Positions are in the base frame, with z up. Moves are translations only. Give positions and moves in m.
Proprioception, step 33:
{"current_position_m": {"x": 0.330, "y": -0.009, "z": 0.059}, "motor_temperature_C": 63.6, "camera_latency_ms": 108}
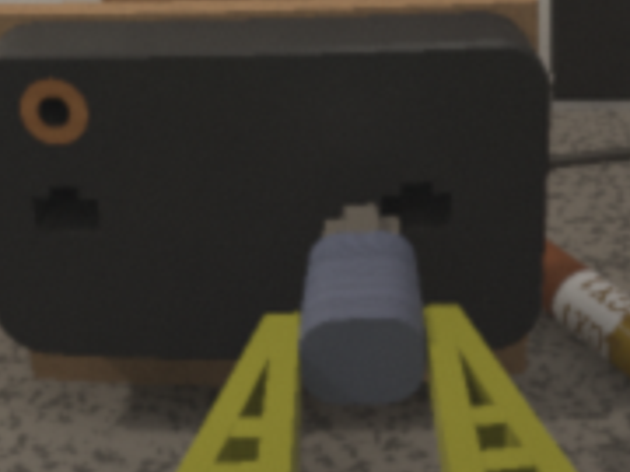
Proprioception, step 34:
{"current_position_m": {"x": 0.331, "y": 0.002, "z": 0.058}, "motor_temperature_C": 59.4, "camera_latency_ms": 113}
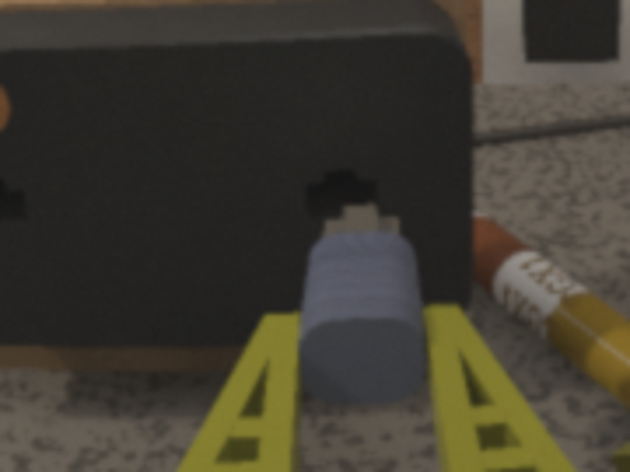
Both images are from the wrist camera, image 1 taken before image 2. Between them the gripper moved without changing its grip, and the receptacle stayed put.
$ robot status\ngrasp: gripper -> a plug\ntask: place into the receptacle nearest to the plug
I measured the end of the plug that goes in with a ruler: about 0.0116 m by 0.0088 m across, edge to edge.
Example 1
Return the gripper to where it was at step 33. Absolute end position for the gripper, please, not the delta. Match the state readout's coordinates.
{"x": 0.330, "y": -0.009, "z": 0.059}
